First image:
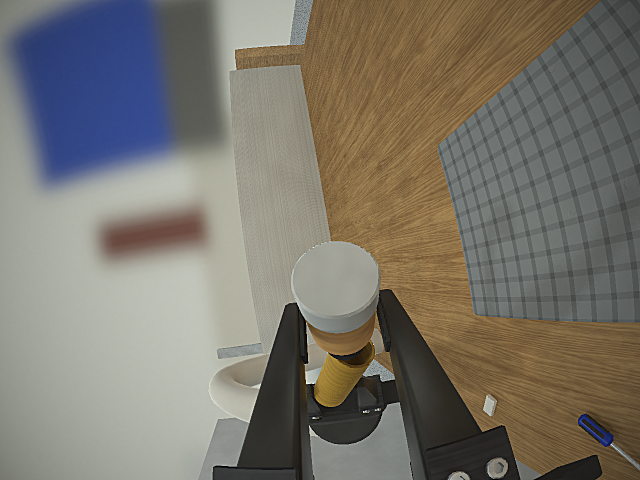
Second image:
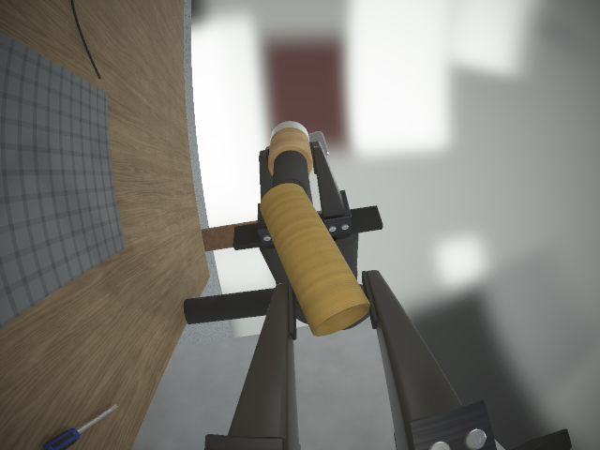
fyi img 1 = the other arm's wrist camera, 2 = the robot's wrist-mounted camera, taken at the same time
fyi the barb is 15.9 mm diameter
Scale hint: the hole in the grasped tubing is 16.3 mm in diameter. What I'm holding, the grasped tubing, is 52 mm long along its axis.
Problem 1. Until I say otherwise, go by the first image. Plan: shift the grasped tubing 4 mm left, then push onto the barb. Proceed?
Not yet. Swing the grasped tubing's tail end 17° right and 13° away from the camera, pivoting on its leading end. Then make that move, and push it straight on.
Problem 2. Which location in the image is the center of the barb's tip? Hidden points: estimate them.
(345, 344)
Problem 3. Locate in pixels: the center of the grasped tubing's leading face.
(354, 348)
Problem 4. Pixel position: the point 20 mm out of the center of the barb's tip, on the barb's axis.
(346, 356)
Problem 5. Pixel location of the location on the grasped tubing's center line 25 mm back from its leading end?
(340, 372)
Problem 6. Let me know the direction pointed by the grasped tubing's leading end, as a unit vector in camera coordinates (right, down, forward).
[0.17, -0.76, -0.63]
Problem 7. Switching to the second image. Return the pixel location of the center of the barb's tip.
(291, 191)
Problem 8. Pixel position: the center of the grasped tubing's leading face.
(282, 201)
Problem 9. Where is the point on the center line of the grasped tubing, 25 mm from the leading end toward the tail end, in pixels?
(307, 250)
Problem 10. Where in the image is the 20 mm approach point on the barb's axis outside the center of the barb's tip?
(292, 223)
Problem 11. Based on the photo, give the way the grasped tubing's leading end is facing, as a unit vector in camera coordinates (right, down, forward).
[-0.37, -0.71, 0.60]
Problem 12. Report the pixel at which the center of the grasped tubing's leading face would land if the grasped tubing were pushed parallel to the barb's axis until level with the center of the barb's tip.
(282, 194)
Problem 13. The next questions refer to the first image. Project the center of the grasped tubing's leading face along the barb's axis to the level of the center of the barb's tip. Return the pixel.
(353, 344)
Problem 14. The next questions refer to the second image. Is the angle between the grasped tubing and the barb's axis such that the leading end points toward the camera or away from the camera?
toward
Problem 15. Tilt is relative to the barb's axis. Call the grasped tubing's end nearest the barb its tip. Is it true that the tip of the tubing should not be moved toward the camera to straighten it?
Yes
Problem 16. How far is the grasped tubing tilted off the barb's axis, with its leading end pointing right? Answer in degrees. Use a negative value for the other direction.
-19
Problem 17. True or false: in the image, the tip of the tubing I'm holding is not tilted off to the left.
False
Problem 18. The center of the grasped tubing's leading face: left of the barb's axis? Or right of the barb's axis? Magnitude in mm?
left, 3 mm
